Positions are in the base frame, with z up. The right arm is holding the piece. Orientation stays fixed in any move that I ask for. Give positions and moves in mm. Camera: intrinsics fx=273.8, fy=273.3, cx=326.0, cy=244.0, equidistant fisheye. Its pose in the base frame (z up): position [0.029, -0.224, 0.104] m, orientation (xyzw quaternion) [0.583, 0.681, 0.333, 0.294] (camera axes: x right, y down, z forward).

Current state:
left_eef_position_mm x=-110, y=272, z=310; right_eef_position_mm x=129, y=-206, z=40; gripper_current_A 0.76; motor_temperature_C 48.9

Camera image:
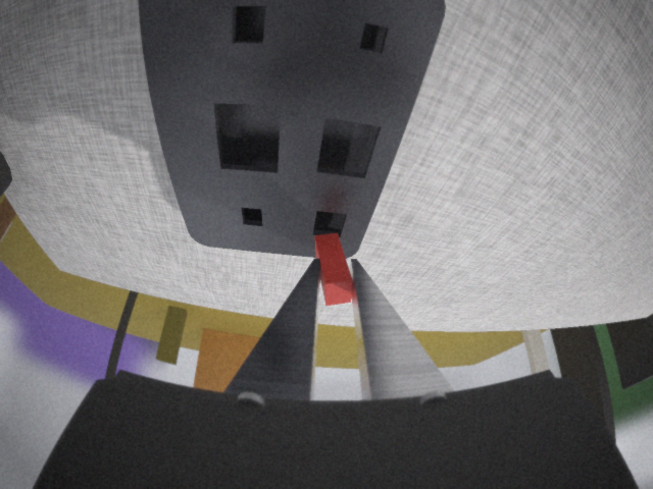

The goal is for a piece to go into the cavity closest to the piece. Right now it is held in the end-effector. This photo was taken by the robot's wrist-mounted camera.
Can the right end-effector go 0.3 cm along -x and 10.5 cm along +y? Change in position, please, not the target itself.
x=-3, y=105, z=0
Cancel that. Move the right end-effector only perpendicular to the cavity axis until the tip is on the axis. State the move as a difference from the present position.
x=-12, y=0, z=0
